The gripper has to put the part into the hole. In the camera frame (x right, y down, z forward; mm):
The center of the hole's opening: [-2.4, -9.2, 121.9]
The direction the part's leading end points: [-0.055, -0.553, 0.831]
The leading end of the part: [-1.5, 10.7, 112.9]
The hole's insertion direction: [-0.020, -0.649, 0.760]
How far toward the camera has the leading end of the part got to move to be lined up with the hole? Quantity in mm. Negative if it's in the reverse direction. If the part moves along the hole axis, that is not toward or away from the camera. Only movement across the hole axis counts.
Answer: 9.3
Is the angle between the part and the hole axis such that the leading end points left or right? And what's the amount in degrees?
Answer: Left, 2°
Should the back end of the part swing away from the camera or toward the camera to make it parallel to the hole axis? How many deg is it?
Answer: Away, 7°
